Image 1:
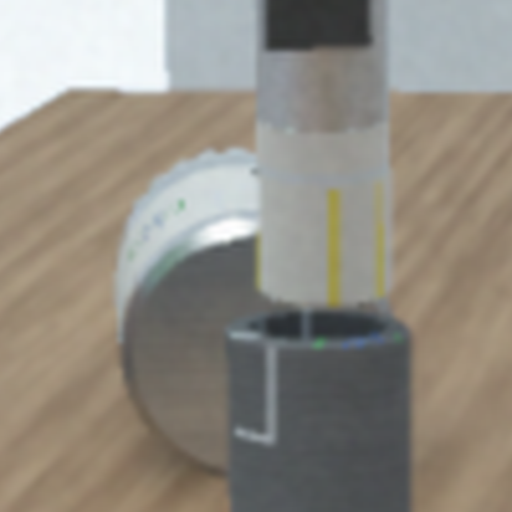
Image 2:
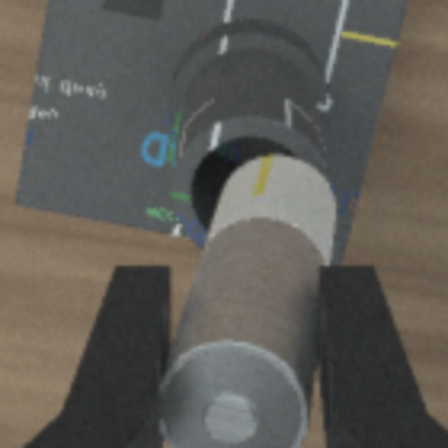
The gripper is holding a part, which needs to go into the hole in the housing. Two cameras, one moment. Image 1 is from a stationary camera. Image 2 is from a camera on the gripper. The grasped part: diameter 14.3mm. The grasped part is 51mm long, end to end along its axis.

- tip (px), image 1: (324, 289)
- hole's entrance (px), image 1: (317, 326)
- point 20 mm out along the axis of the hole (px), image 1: (315, 149)
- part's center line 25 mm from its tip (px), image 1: (322, 74)
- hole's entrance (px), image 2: (250, 193)
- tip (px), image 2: (278, 209)
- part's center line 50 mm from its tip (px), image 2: (231, 413)
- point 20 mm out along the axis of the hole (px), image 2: (251, 257)
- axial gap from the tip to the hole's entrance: 3.5 mm
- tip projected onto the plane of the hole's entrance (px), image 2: (277, 198)
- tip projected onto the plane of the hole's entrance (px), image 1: (325, 319)
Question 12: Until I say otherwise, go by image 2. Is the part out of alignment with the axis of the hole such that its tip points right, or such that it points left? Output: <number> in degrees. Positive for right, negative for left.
6
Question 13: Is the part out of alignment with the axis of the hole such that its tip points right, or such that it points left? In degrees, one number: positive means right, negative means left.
6
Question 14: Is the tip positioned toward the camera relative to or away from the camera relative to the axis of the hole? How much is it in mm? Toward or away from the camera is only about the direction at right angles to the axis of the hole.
away, 0.9 mm
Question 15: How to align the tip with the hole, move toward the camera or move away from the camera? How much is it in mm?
toward, 0.9 mm
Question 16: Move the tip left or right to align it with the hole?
left
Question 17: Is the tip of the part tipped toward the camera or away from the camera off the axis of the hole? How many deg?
0 deg
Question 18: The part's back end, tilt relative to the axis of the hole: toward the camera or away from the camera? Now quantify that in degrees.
0 deg
